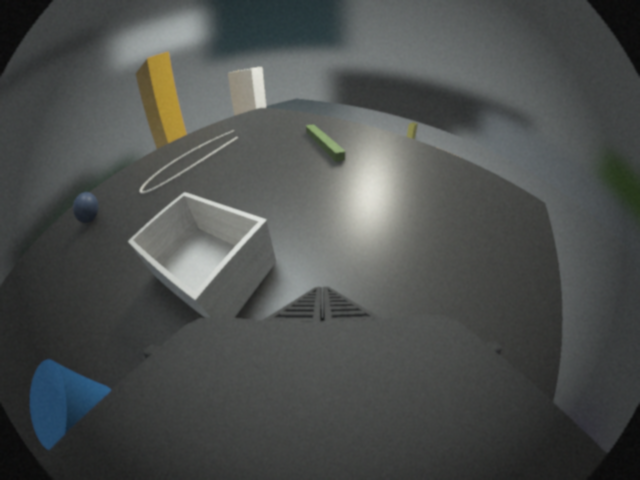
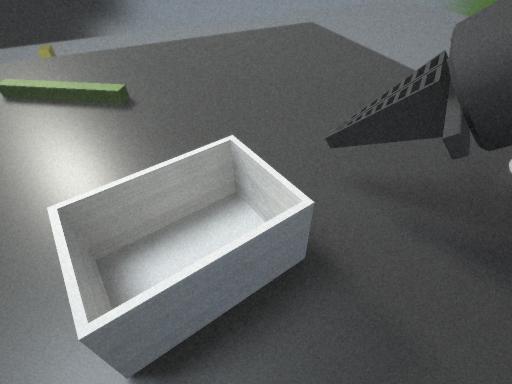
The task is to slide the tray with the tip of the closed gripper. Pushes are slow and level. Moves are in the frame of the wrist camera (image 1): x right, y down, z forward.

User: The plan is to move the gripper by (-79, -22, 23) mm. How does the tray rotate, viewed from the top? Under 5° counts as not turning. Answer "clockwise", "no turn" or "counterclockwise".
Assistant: no turn

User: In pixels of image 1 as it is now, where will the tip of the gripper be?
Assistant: (216, 253)

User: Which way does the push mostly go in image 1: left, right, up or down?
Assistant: left

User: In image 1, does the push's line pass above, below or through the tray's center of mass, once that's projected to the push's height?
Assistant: Through it
